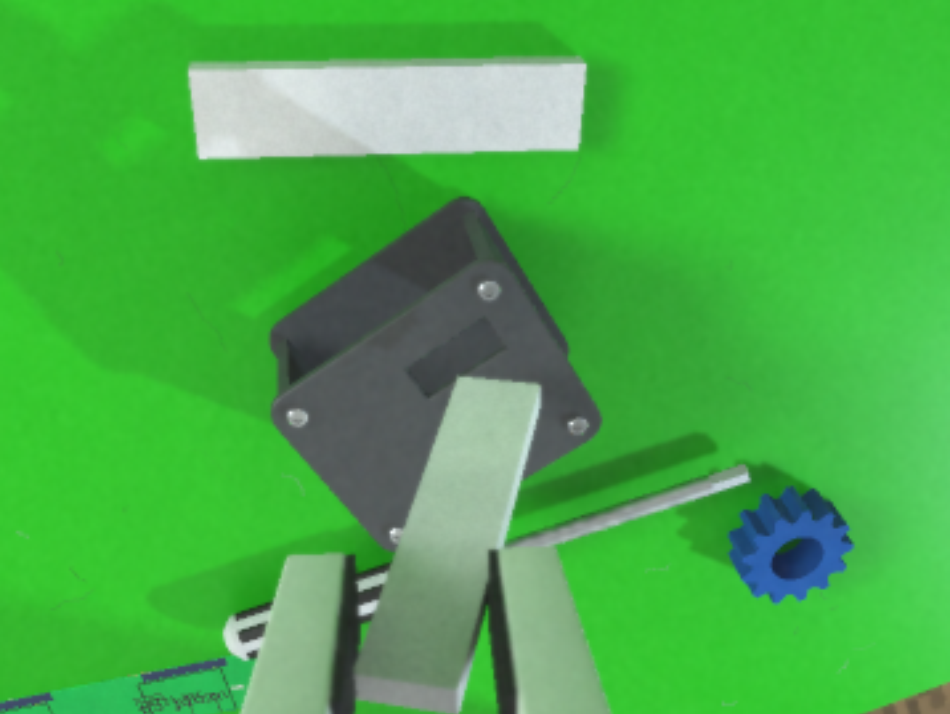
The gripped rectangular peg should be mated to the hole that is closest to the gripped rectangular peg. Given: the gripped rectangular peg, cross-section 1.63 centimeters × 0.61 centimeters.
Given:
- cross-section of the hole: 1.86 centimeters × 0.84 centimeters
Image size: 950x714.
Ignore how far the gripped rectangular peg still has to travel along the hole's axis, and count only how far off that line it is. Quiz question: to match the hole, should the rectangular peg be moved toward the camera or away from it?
Toward it
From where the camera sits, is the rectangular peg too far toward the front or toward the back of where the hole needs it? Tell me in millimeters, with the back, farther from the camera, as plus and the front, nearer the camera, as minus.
+4.2 mm
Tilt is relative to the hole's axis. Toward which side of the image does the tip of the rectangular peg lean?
Right
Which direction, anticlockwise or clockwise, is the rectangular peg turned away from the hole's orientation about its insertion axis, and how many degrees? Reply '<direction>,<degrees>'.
clockwise,31
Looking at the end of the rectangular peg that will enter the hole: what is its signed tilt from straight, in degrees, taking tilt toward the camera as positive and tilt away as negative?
2°
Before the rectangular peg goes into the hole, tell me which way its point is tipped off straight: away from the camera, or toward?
Toward
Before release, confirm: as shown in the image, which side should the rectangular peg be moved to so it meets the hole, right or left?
Left
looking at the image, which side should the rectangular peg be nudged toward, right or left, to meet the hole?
left
